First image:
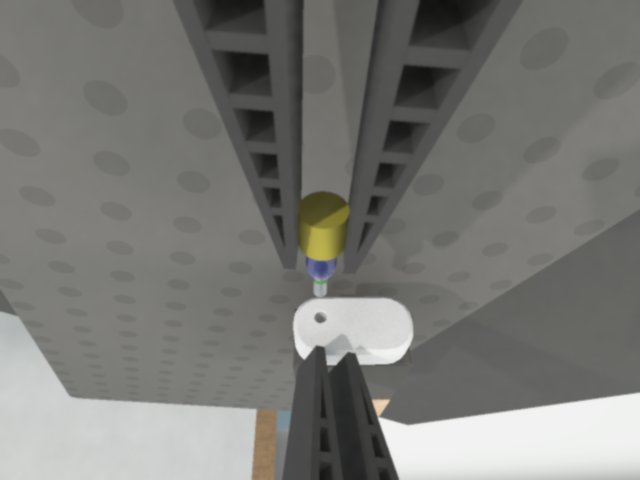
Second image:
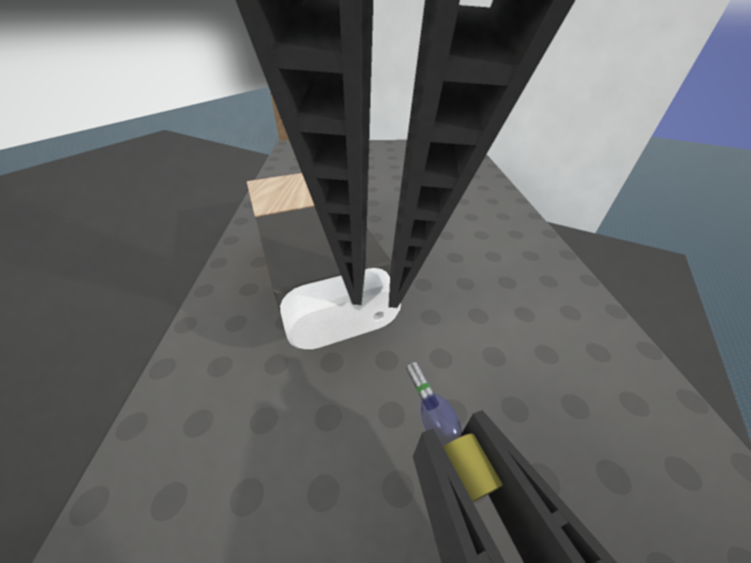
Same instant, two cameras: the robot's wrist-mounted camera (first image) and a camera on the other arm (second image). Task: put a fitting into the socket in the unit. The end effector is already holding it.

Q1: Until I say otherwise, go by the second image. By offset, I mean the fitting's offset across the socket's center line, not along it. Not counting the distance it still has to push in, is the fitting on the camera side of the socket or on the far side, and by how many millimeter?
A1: On the camera side, 2.8 mm.
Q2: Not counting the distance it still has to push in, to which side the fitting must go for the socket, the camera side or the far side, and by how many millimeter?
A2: To the far side, 2.8 mm.
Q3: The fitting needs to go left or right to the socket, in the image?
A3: Left
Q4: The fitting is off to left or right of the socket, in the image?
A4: Right
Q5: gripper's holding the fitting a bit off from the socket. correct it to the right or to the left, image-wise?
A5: to the left
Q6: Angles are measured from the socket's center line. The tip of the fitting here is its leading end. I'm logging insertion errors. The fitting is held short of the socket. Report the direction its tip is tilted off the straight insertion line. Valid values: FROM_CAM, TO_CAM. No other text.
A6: TO_CAM
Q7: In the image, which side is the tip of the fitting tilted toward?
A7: Right
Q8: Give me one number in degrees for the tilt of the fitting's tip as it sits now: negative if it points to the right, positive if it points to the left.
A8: -2.0°
